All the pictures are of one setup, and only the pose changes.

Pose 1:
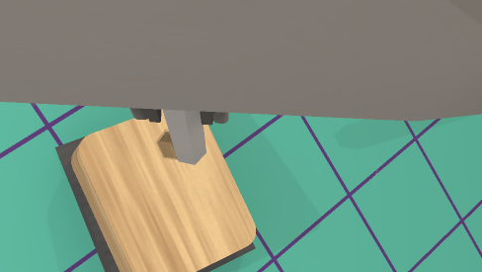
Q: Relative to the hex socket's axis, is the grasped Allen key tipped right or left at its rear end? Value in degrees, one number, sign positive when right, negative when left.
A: -21

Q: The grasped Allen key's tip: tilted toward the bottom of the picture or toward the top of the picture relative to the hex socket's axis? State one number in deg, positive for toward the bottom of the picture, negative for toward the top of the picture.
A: -5
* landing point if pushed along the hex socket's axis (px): (157, 176)

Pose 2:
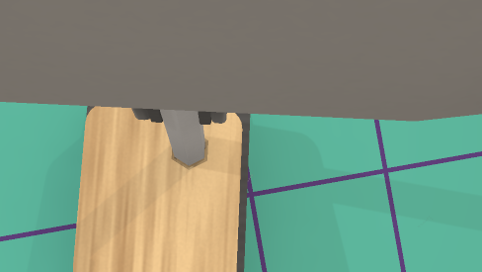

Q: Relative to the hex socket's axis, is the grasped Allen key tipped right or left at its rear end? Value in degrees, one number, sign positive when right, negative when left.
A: 0

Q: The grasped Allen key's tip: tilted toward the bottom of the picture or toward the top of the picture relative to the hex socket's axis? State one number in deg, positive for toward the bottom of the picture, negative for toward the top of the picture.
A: 0
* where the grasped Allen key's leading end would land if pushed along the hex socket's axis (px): (189, 149)

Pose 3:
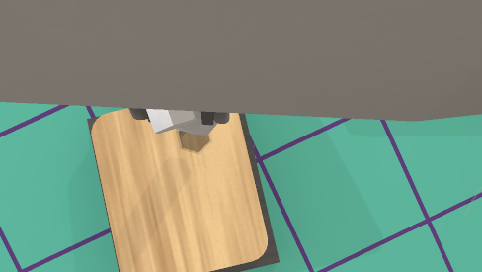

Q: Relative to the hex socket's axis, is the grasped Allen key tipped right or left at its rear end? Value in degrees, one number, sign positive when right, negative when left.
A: -2

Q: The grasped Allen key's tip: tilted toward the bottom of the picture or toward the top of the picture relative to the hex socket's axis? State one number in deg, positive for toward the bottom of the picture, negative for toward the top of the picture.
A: -7
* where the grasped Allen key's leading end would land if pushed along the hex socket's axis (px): (203, 127)

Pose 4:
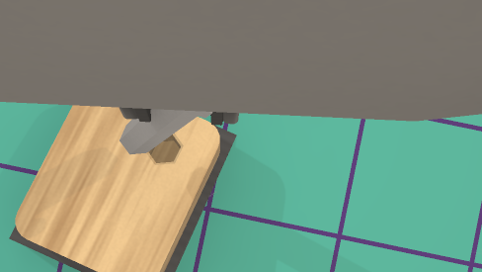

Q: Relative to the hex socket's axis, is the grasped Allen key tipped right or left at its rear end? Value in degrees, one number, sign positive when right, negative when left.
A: 18

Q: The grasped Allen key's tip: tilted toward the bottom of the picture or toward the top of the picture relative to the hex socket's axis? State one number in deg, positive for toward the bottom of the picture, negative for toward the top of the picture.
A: -2
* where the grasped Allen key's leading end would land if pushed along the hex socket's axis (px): (140, 147)
